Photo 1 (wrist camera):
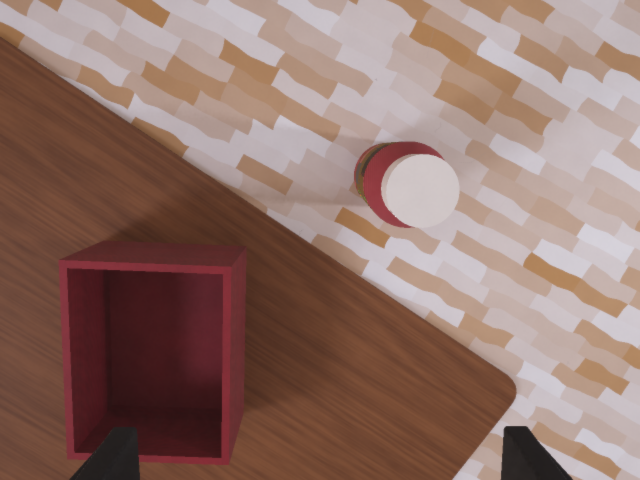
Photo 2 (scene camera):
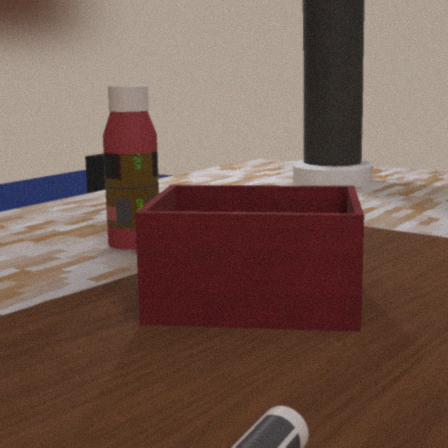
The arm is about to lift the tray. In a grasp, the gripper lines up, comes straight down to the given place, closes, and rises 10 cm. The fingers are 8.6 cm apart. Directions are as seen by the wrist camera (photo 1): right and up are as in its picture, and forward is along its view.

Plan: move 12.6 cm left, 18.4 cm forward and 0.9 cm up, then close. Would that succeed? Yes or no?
Yes

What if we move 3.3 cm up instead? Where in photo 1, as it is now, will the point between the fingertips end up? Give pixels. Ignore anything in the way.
(320, 327)

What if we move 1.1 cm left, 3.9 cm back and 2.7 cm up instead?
(256, 402)
